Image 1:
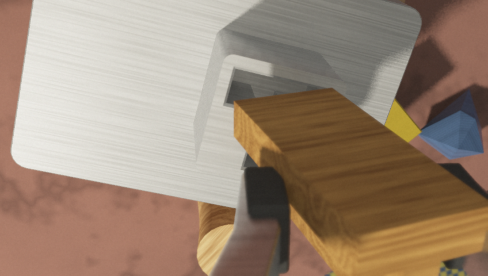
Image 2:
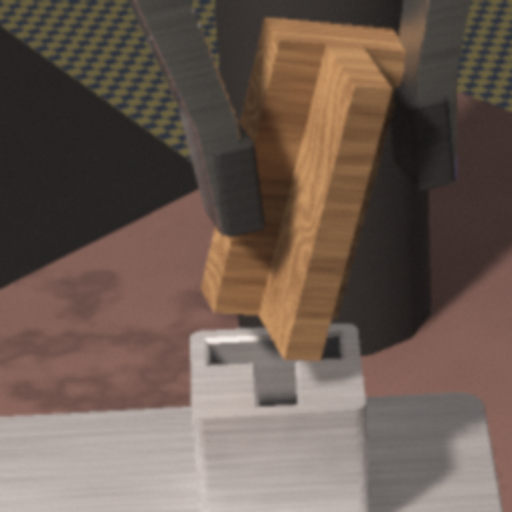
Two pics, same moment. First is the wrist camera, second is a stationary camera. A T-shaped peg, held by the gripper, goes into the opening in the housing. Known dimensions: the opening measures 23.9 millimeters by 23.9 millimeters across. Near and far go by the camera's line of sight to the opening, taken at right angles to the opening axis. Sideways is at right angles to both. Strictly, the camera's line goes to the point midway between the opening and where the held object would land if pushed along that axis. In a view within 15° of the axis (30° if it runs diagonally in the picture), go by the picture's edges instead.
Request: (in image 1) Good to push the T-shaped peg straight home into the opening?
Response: No. Tilt the T-shaped peg's tail end 13 degrees left and 9 degrees toward the camera, pivoting on its tip. Roll it 15 degrees clockwise, as seen from its tail end. Move the T-shaped peg 1.2 mm left and 0.8 mm toward the camera. Then guide it straight in.
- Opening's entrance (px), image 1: (270, 127)
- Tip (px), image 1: (282, 142)
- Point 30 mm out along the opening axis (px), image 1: (292, 182)
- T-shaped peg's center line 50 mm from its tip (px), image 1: (409, 272)
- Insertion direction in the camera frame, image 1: [-0.10, -0.38, 0.92]
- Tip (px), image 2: (282, 325)
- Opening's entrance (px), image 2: (276, 369)
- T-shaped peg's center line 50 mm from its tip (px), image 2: (347, 70)
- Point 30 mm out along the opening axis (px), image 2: (268, 219)
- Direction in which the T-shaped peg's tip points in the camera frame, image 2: [-0.25, 0.81, 0.53]
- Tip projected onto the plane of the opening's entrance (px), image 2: (284, 368)
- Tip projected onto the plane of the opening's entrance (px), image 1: (276, 127)
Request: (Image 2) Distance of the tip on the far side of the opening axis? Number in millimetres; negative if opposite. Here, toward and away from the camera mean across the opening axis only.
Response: 0.1
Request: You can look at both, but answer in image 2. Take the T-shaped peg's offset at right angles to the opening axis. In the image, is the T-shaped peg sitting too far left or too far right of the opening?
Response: Right
